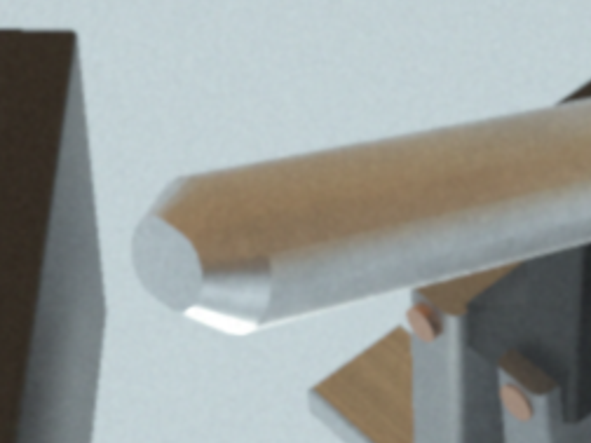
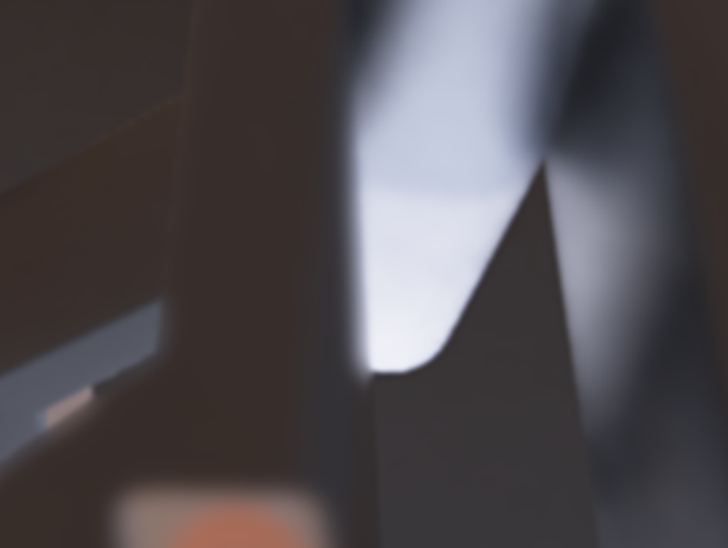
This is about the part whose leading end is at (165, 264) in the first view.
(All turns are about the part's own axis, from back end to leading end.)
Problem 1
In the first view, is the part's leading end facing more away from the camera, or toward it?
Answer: toward

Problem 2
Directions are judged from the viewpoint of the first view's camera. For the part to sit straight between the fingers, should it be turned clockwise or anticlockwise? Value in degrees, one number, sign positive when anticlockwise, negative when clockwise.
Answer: -6.4
